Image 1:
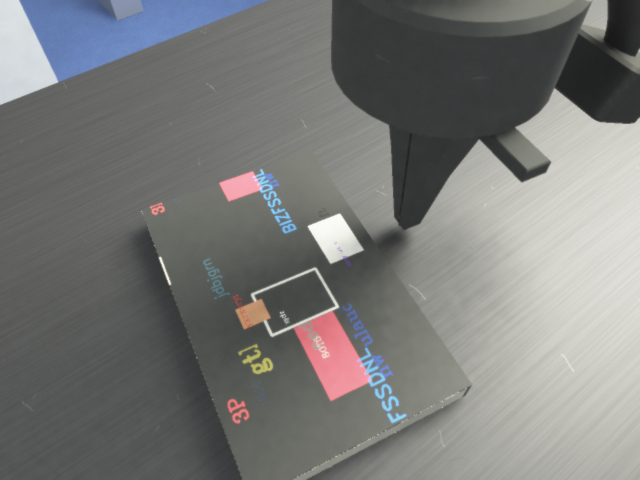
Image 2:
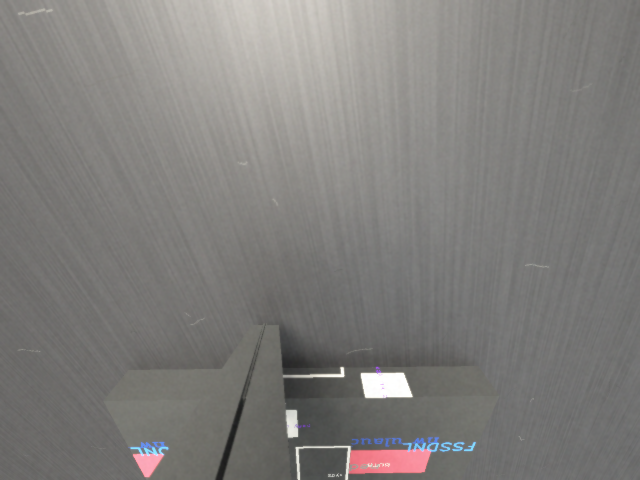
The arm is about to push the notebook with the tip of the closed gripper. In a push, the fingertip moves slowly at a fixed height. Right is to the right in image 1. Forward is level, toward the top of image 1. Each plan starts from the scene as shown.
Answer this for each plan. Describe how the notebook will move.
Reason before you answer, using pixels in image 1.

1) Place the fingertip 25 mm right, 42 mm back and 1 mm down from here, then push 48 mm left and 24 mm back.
Center of mass: (288, 294)
Path: (467, 293) to (367, 340)
Looking along the push, its line passes 36 mm left of the center of mass.
Pushing on the left turns it clockwise.
Answer: It slides, and turns clockwise by about 15° (seen from above).

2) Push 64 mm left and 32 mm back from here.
Center of mass: (288, 294)
Path: (406, 222) to (279, 273)
Looking along the push, its line passes 13 mm right of the center of mass.
Pushing on the right turns it counterclockwise.
Answer: It slides, and turns counterclockwise by about 10° (seen from above).
